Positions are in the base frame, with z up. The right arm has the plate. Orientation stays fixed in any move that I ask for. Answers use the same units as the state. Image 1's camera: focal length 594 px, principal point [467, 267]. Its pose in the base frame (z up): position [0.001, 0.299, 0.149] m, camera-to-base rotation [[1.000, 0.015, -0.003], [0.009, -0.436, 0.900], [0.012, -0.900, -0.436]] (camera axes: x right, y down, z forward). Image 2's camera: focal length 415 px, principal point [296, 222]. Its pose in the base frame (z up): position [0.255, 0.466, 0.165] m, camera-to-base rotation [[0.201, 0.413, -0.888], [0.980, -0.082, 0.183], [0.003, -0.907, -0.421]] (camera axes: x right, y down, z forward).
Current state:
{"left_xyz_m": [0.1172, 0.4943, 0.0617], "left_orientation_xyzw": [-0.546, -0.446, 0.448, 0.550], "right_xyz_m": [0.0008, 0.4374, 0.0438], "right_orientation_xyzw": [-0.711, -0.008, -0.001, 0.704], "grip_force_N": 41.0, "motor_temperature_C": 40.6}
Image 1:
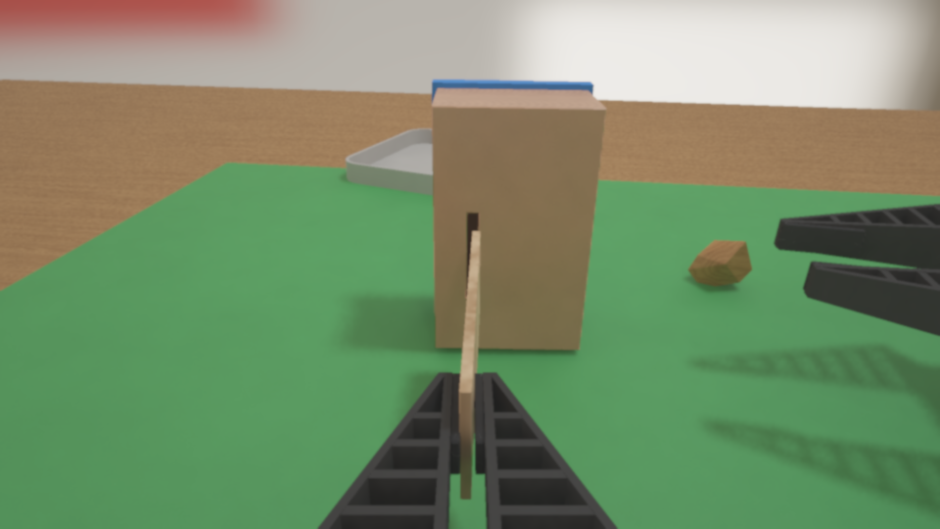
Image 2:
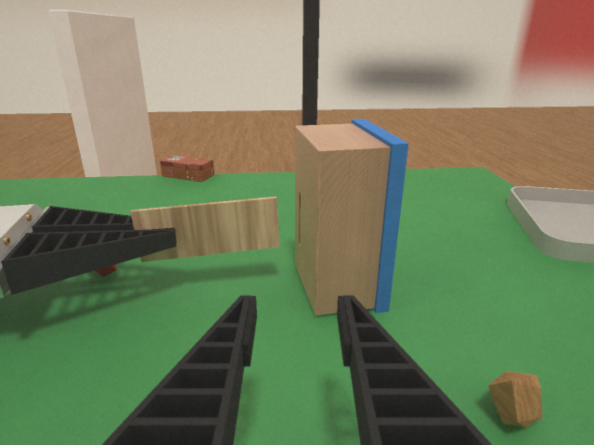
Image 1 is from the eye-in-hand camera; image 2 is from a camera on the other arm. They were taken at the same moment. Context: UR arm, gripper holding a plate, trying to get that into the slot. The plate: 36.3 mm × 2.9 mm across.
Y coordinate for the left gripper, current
0.4943 m

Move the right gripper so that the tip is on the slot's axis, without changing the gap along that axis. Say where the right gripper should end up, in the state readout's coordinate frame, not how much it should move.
[-0.0007, 0.4374, 0.0440]

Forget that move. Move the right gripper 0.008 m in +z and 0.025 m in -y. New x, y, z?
[0.0008, 0.4124, 0.0518]
